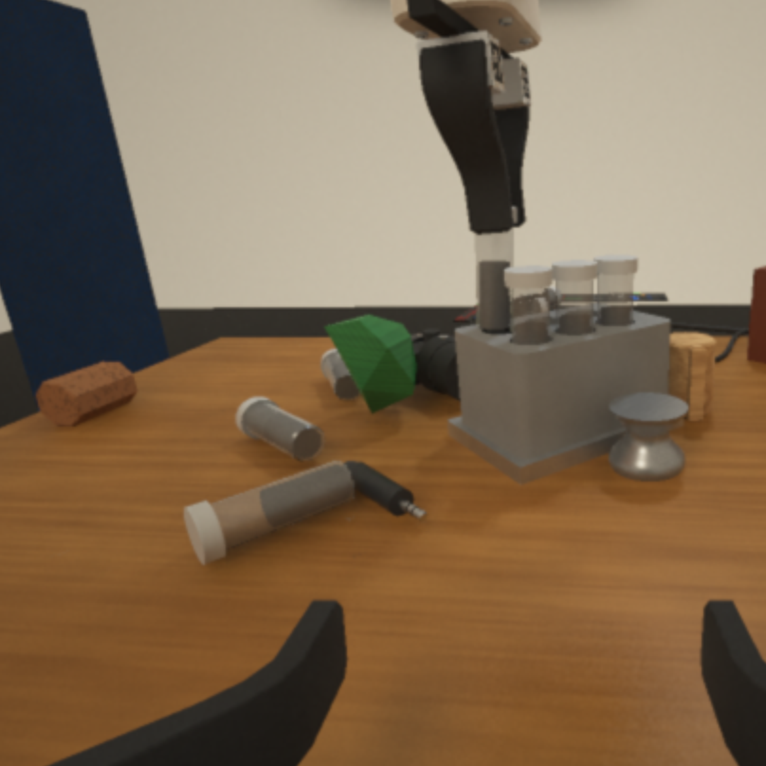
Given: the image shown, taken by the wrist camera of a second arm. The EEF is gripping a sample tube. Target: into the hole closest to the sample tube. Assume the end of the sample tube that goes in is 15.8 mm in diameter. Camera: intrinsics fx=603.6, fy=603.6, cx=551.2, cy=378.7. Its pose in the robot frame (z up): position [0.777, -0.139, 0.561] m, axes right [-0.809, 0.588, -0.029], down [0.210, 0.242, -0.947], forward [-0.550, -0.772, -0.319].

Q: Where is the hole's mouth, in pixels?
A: [501, 329]

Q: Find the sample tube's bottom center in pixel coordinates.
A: [495, 326]

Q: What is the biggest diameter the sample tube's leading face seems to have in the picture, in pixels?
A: 32 px

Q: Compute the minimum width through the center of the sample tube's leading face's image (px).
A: 8 px

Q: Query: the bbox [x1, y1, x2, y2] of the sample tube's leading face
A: [478, 323, 511, 330]

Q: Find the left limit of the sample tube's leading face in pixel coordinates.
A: [478, 327]

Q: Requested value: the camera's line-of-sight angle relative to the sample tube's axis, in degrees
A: 76.3°

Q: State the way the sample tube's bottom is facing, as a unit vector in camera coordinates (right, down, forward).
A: [-0.02, 0.95, 0.32]

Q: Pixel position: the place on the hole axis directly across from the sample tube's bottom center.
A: [501, 328]

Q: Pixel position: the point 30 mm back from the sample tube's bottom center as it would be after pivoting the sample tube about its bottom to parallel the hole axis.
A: [490, 257]

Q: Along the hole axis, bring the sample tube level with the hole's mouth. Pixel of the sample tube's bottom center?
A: [495, 328]

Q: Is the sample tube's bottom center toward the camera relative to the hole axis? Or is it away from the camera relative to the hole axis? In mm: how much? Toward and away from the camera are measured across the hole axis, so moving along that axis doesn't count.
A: Hard to tell from this view: probably between 5 mm toward and 10 mm away. A closer look or another angle would help.

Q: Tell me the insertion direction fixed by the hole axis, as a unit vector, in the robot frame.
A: [0.00, 0.00, -1.00]

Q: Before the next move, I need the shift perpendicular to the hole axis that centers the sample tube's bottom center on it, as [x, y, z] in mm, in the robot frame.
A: [-0.9, 4.3, 0.0]
